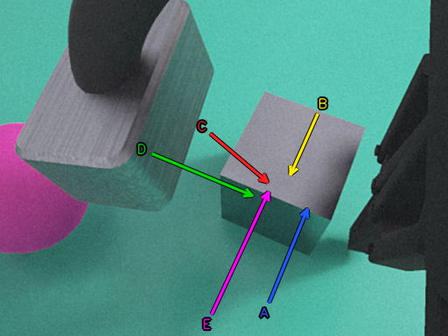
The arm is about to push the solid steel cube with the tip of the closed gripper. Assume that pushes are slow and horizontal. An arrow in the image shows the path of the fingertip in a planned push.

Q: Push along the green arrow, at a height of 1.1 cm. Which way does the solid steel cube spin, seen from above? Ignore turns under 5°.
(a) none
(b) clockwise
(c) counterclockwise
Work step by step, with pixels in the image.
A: The push goes from (152, 154) to (252, 195).
In the image, it goes mostly right.
The center of mass is at (287, 176). Projected to the push's height, it's at (284, 187).
The push's line passes below the center of mass.
Pushing right, below the center of mass, turns it counterclockwise.
Answer: c
